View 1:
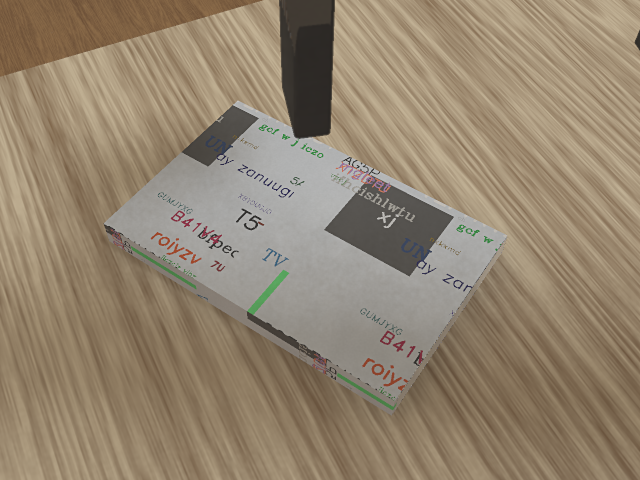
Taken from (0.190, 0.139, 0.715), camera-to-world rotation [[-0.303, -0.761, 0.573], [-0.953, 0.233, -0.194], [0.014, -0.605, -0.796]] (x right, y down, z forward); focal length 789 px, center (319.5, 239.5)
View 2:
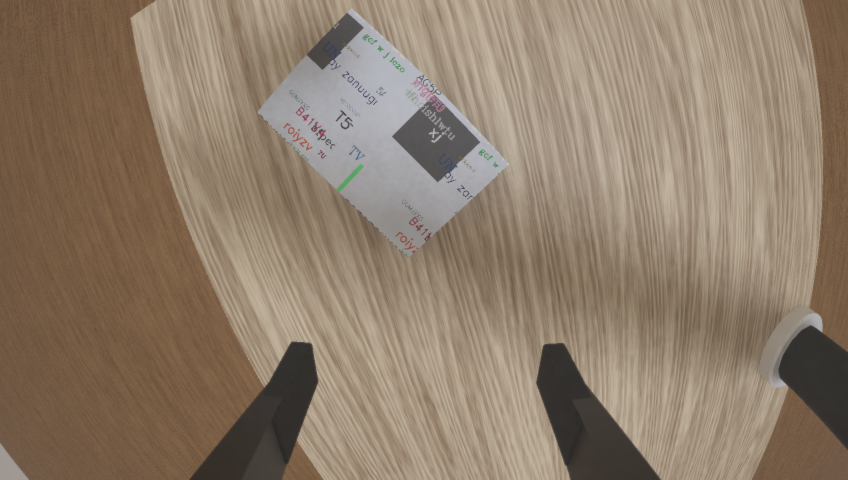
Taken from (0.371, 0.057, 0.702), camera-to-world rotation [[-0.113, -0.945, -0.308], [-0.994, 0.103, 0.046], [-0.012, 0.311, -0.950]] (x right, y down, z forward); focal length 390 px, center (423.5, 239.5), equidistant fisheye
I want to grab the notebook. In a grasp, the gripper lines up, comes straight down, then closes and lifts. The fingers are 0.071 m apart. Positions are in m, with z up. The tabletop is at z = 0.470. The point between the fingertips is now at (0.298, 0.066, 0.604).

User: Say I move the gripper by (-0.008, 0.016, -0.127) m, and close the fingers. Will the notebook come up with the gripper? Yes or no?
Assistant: No

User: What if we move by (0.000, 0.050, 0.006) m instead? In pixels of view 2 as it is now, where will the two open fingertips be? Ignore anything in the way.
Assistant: (182, 372) and (379, 393)

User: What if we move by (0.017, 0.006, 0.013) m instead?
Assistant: (272, 341) and (532, 346)

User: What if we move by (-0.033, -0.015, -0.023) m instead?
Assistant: (386, 393) and (558, 389)

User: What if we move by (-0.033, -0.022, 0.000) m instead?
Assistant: (399, 432) and (591, 422)

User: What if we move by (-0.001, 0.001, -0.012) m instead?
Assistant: (322, 345) and (529, 347)

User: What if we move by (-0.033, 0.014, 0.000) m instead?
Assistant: (304, 434) and (497, 439)

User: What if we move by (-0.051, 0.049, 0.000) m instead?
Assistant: (242, 458) and (409, 476)
